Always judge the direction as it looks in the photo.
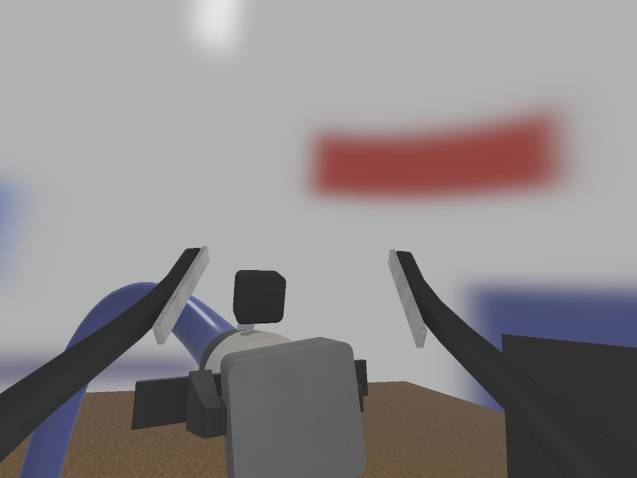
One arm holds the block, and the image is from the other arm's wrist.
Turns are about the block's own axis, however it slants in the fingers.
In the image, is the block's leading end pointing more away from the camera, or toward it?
toward
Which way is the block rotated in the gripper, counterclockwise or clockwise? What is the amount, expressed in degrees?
6° counterclockwise
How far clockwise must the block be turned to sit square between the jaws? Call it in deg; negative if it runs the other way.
6
